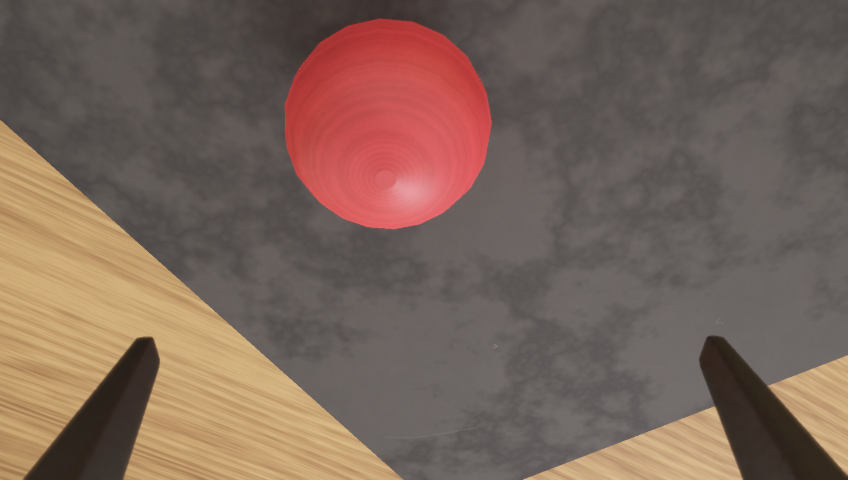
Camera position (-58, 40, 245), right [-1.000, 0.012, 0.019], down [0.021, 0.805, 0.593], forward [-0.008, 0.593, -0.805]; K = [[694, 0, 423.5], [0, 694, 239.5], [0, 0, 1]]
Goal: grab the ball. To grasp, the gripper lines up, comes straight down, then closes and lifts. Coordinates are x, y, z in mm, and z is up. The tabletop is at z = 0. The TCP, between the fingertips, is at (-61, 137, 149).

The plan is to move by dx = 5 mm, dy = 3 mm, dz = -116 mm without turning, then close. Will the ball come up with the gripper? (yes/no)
yes

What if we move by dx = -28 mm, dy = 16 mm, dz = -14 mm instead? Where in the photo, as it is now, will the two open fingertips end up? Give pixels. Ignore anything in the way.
(317, 352) and (788, 351)

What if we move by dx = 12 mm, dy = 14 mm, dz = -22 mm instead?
(146, 326) and (603, 325)

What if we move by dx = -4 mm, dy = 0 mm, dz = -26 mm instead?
(210, 265) and (682, 266)

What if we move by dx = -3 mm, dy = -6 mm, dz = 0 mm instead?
(167, 327) and (726, 327)

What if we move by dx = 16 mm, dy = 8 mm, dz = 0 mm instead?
(88, 377) and (616, 376)

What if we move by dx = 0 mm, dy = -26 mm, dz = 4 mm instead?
(112, 254) and (745, 255)
